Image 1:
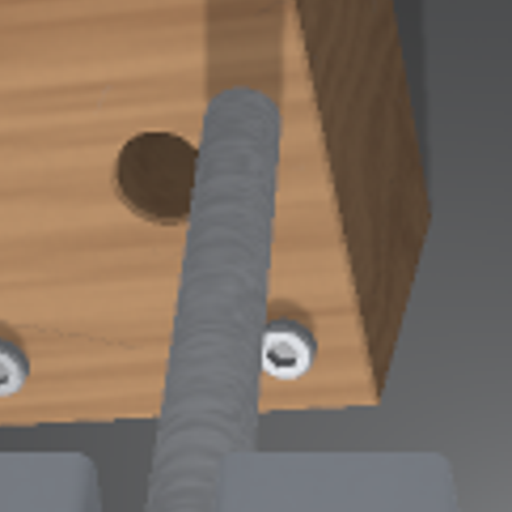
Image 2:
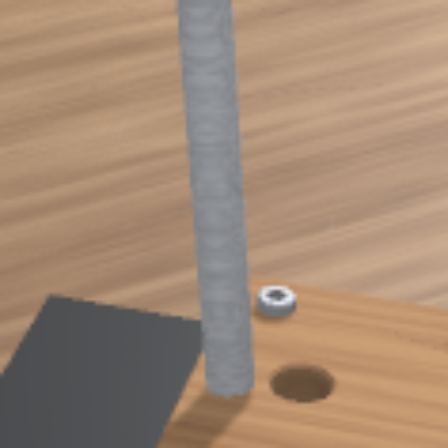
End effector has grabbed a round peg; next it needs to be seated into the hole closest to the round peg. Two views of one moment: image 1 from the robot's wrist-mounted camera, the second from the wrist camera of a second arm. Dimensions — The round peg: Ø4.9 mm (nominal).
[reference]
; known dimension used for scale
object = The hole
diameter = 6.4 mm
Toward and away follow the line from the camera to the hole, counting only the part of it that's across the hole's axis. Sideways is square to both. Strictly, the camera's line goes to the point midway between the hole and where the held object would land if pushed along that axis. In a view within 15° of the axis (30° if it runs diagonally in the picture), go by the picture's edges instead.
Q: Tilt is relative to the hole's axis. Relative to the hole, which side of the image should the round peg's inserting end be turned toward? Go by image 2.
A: Left
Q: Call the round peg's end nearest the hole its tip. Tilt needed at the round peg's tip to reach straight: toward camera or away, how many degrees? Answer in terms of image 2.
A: Away, 9.0°
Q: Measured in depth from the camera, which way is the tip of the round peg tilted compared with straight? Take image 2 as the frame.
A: Toward the camera
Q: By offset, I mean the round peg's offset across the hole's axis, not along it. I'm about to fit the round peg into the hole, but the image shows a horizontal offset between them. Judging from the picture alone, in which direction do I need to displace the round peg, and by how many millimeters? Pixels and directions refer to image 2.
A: Right, 7.2 mm.
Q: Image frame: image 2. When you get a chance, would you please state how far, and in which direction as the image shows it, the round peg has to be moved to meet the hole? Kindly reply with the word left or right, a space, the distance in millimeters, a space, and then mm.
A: right 7.2 mm
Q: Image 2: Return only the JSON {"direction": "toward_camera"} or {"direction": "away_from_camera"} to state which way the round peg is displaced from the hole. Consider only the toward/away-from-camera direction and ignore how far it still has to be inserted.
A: {"direction": "toward_camera"}
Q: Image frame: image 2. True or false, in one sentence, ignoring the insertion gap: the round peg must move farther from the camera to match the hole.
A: True, it must move farther from the camera.
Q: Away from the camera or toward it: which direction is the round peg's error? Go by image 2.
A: Toward the camera.
